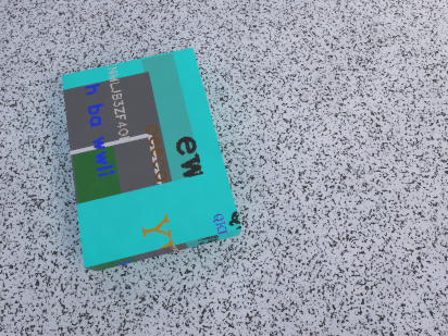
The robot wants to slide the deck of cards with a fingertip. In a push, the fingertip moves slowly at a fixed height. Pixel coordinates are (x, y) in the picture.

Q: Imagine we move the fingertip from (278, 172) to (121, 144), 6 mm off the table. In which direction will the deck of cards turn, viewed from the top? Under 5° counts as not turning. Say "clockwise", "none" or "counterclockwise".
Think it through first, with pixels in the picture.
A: In the picture, it goes mostly left.
The center of mass is at (147, 152).
The push's line passes through the center of mass.
Pushing left, through the center of mass, slides it with almost no turn.
Answer: none
